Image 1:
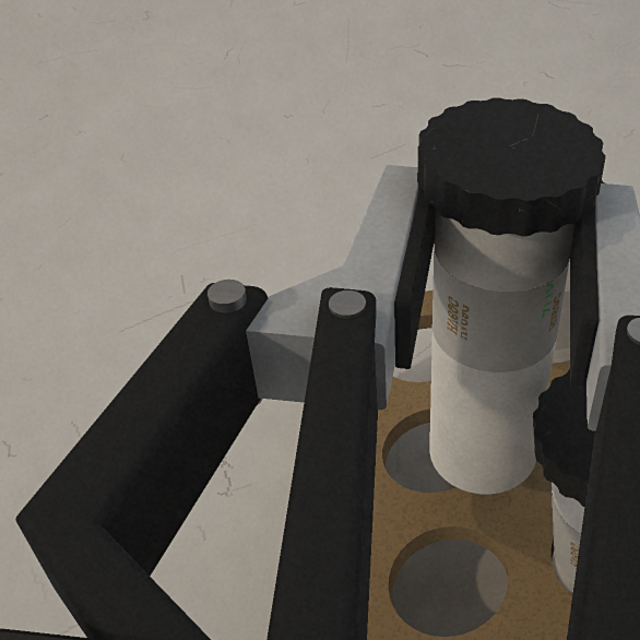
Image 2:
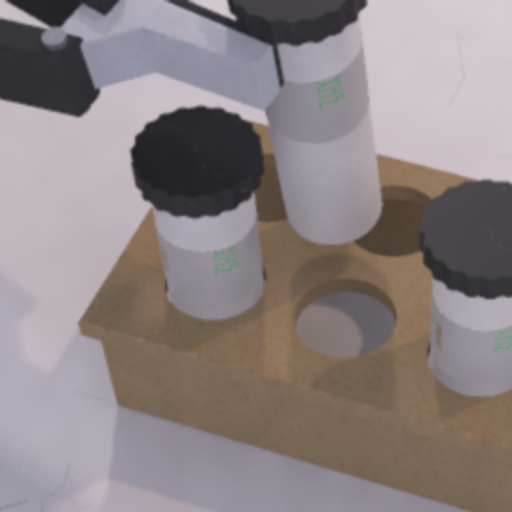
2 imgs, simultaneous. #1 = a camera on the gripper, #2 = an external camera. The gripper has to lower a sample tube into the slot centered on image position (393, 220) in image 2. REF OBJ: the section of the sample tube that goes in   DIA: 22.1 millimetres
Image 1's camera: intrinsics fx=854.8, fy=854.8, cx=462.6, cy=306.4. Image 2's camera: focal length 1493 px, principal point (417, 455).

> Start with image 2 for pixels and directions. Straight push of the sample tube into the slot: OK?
No. Swing the sample tube's upper end 4° to the right and 7° further from the camera, pivoting on its tip. Shift the sample tube 13.8 mm to the right and 5.7 mm further from the camera. Then push it straight in.
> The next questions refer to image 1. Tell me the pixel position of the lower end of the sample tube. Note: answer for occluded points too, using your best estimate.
(483, 451)
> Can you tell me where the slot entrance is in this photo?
(434, 448)
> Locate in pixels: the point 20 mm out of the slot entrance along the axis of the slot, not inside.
(423, 388)
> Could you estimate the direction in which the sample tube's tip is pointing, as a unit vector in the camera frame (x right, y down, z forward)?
[-0.04, 0.73, 0.68]
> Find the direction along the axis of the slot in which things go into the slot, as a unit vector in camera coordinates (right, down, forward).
[0.09, 0.73, 0.67]
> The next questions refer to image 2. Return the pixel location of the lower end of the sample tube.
(334, 208)
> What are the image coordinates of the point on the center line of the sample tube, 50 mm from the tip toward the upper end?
(309, 55)
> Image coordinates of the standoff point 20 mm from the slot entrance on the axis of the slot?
(393, 158)
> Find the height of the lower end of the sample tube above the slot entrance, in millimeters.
10.2 mm
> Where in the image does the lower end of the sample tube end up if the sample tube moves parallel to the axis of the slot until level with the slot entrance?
(336, 239)
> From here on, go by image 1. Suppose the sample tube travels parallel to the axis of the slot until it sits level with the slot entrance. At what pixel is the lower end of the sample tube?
(486, 481)
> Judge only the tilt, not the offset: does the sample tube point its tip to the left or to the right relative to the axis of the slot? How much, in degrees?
Left, 8°
